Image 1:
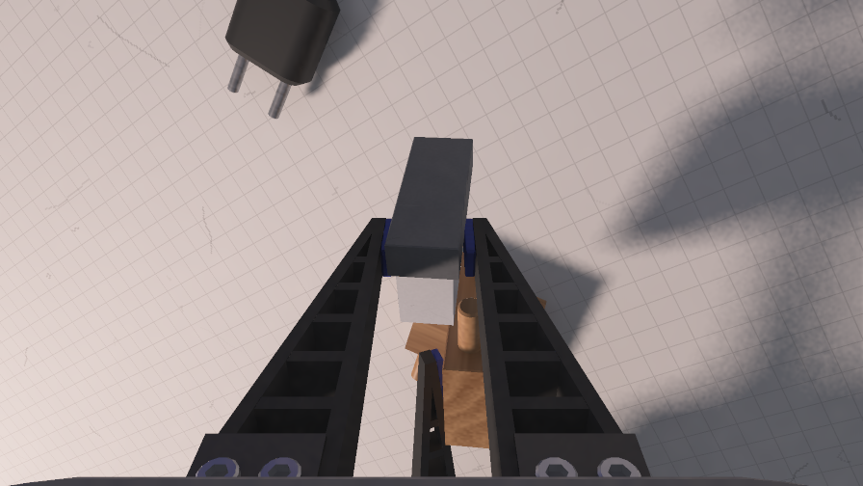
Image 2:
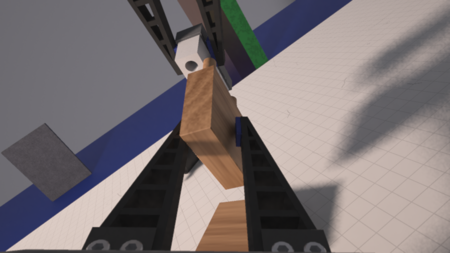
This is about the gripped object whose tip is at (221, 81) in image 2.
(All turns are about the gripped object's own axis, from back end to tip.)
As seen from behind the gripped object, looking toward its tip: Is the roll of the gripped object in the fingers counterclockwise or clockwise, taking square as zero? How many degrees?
counterclockwise, 24°
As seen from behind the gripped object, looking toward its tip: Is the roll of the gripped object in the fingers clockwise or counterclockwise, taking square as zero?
counterclockwise
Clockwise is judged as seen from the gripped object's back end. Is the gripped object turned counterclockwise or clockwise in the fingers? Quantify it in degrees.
counterclockwise, 24°
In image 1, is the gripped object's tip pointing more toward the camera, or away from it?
toward
